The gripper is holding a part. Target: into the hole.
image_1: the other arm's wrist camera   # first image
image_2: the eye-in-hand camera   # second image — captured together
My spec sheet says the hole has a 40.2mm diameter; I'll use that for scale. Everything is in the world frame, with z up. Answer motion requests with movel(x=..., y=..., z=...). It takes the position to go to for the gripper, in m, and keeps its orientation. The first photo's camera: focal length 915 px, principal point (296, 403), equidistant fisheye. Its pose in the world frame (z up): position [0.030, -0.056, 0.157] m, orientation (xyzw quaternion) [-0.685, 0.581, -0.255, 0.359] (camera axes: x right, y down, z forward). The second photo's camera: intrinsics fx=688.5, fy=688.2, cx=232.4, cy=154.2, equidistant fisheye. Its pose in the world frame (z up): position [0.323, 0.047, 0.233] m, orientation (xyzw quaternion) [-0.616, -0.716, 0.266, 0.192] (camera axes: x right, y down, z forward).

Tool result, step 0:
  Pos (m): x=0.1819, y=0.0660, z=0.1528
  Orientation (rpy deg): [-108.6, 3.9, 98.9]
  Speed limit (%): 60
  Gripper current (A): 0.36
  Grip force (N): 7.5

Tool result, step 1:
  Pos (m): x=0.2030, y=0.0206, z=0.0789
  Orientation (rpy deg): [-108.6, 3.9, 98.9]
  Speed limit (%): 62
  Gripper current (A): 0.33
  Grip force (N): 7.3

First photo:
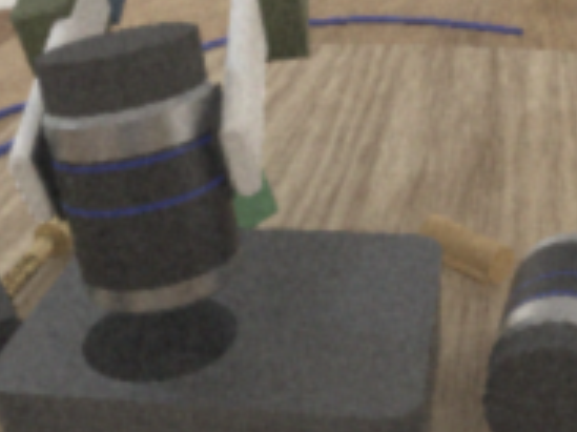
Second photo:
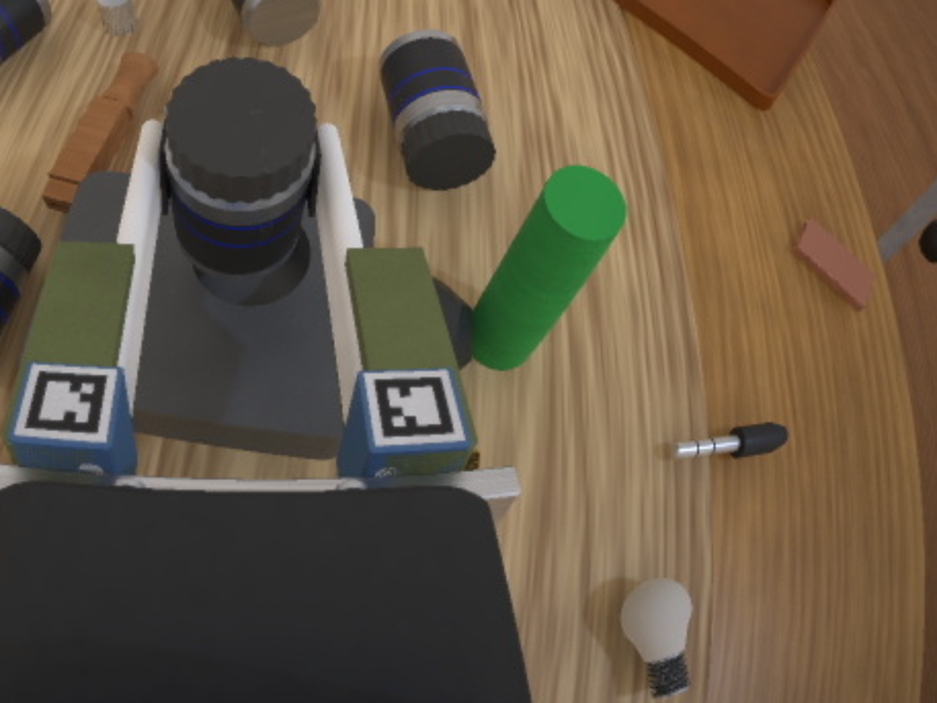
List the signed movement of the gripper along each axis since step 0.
x=0.0211, y=-0.0454, z=-0.0739

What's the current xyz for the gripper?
x=0.2030, y=0.0206, z=0.0789

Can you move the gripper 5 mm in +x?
movel(x=0.2080, y=0.0206, z=0.0789)
